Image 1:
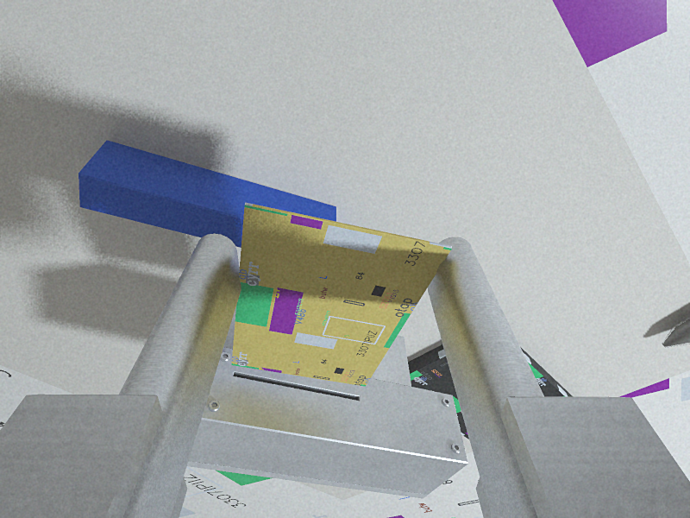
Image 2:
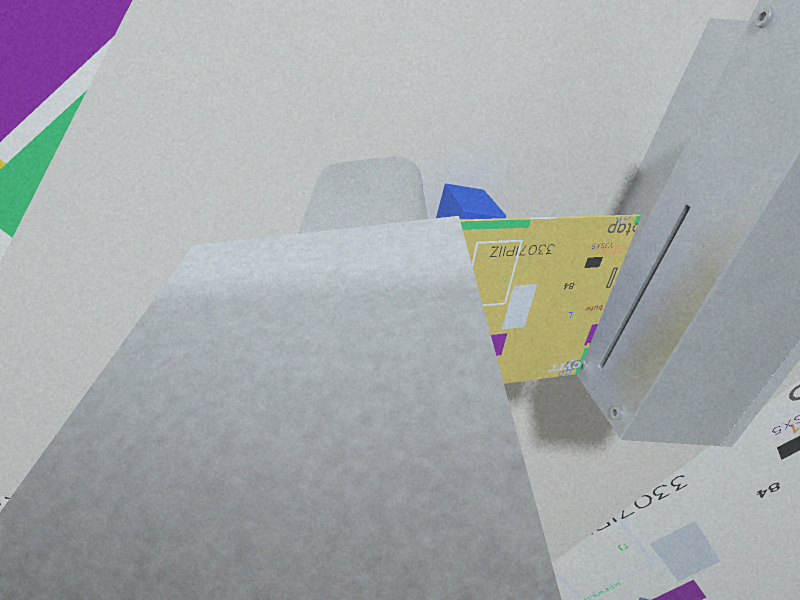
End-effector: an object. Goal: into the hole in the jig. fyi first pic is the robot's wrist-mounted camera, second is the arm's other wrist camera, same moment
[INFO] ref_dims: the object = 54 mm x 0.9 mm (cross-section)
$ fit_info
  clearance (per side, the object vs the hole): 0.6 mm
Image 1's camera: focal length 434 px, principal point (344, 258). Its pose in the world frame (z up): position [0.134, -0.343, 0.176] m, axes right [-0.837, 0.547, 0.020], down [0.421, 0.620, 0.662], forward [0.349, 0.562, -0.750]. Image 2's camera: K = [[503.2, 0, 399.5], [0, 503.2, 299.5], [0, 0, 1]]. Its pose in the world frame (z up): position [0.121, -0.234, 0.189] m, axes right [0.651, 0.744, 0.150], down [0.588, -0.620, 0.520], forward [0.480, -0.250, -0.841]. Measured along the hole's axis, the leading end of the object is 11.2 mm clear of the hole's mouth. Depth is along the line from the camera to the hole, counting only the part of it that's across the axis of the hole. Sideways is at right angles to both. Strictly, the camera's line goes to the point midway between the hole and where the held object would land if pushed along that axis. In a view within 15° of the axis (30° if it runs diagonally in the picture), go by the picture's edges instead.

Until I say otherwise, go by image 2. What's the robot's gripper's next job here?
Swing the object's rear end 11 deg toward the top of the picture and 3 deg further from the camera, pivoting on its tip. Turn it 2 deg anticlockwise, as seen from its rear end. Shift the object 3.7 mm toward the top of the picture and 0.6 mm further from the camera. Then slide it straight in.
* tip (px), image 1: (299, 375)
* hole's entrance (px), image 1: (299, 386)
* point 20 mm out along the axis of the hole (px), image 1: (314, 359)
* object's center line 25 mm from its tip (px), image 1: (310, 344)
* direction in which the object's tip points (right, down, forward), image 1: [-0.23, 0.64, 0.74]
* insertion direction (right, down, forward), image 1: [-0.37, 0.70, 0.61]
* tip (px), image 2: (606, 302)
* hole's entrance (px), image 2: (639, 293)
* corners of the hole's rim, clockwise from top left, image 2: (684, 205), (689, 208), (602, 368), (598, 364)
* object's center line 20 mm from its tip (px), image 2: (545, 307)
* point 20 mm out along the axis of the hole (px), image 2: (580, 285)
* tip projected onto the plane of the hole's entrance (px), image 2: (639, 306)
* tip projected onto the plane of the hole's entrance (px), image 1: (291, 389)
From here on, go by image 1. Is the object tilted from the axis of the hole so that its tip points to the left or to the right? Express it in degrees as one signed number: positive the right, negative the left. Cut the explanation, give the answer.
5
